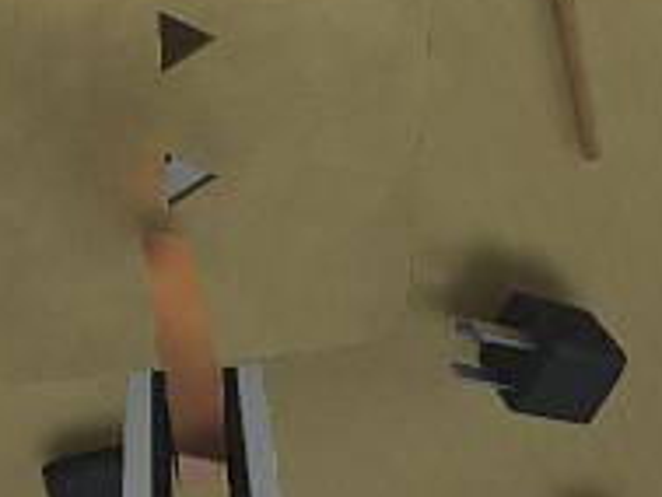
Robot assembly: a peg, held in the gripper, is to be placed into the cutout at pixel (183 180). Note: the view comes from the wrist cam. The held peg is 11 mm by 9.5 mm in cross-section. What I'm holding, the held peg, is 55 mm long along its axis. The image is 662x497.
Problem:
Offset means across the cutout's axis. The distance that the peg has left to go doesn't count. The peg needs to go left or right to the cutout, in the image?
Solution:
Right
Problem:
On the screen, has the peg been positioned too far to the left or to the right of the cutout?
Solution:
It has been positioned too far to the left.
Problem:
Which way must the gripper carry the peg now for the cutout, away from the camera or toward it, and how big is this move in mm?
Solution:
Toward the camera, 10 mm.
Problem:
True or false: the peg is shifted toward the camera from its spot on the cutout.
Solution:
False
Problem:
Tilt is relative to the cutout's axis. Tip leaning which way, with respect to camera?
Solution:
Toward the camera.
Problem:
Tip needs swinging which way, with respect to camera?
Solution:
Away from the camera.
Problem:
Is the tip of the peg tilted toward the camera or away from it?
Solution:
toward
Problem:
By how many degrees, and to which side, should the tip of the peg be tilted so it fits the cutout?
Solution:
3.4° to the left
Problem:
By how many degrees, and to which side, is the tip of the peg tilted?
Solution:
3.4° to the right
